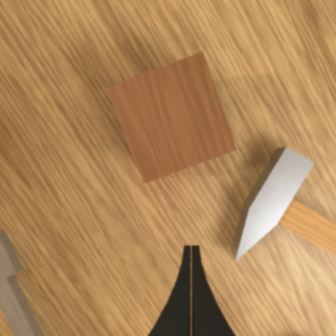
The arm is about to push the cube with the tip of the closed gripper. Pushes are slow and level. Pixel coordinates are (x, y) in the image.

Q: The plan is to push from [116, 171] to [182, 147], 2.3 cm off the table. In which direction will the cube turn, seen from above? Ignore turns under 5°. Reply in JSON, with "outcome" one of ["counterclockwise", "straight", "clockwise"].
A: {"outcome": "counterclockwise"}
